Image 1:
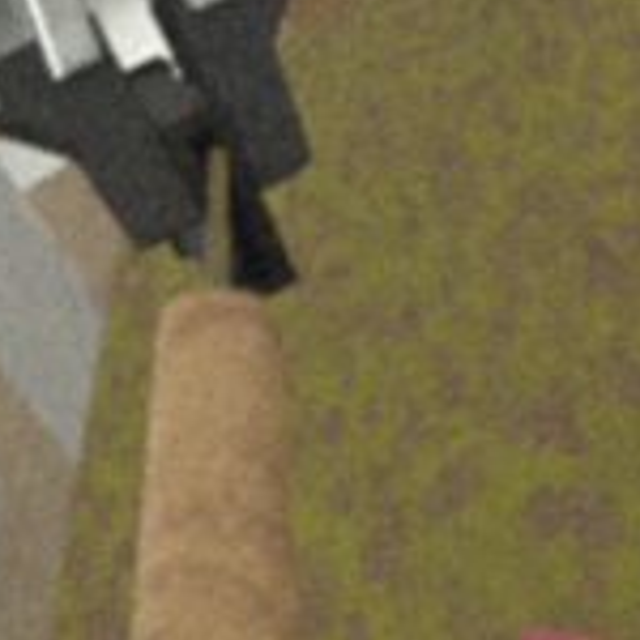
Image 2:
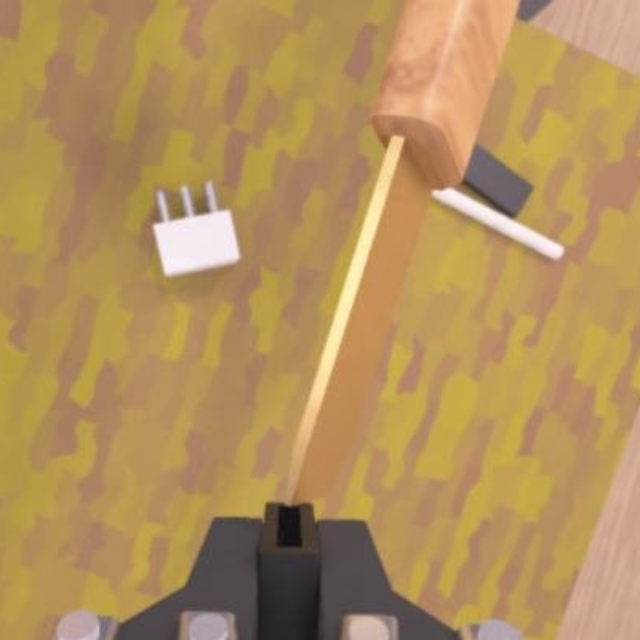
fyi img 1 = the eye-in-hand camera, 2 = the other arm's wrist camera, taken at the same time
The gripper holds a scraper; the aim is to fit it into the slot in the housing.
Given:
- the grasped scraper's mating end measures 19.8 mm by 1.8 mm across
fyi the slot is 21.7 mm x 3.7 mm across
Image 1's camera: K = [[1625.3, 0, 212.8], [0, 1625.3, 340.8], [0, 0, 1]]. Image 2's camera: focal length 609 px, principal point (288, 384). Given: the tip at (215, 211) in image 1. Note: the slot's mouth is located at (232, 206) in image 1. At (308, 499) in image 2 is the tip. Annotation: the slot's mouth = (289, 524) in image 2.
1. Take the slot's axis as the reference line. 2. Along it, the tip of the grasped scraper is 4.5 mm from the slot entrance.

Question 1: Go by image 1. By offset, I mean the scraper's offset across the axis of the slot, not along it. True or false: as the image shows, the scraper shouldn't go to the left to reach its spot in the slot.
True

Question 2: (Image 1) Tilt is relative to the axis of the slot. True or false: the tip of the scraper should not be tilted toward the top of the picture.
True

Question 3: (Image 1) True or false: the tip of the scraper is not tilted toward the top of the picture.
False

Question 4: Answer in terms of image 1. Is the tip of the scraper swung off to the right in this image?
Yes.

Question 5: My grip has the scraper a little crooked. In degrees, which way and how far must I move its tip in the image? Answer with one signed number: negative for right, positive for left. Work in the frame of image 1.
14°

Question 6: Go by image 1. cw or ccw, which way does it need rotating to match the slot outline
ccw

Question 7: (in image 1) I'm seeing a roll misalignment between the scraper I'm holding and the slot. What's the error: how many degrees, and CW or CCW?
25° CW

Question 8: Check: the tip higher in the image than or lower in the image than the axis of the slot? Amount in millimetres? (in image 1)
higher, 0.5 mm
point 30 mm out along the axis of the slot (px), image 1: (303, 262)
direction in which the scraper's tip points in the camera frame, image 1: [0.00, -0.40, 0.92]
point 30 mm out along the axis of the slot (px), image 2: (293, 333)
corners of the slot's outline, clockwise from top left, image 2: (278, 505), (299, 506), (302, 547), (276, 547)
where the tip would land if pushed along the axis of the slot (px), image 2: (307, 528)
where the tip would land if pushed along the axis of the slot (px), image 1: (206, 204)

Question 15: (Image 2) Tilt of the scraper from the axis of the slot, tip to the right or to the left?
left

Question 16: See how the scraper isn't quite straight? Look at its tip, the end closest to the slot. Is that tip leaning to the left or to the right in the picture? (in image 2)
Left
